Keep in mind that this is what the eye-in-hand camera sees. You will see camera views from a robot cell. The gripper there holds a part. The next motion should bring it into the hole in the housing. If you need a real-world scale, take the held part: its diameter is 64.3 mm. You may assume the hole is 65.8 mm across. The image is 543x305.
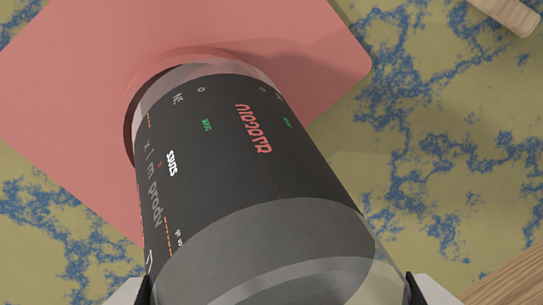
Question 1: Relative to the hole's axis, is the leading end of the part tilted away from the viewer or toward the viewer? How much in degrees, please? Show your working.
If it were straight, the part would be seen about 19° from end-on
It's seen about 35° from end-on
Its tail end leans 35 - 19 = 16° away from the viewer, so its leading end points toward the viewer
Final answer: 16 degrees toward

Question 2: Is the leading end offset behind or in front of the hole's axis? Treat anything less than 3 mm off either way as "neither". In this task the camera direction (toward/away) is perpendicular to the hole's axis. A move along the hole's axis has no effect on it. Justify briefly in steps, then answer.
Leading end at (210, 126), hole at (198, 135)
Gap along the axis ≈ 11.4 mm
Pushed straight in, it lands at (208, 117)
Its miss has a component of 15.7 px toward the viewer
Scale that way ≈ 2.11 px/mm
Offset = 15.7 / 2.11 = 7.4 mm
Final answer: In front

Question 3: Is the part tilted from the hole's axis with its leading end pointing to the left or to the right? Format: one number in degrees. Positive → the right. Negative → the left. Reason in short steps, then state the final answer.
Leading end at (210, 126)
50 mm back along its center line: (240, 208)
If it were straight, that would be at (219, 178)
The difference has a component of 17.5 px to the right
At about 3.1 px/mm, that's 17.5 / 3.1 = 5.6 mm
Its tail end leans asin(5.6 / 50) = 6° that way, so its leading end points to the left
Final answer: -6
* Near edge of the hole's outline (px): (188, 63)
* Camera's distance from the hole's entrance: 19.7 cm
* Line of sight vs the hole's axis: 20 degrees
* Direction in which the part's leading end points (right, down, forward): [-0.27, -0.56, 0.78]
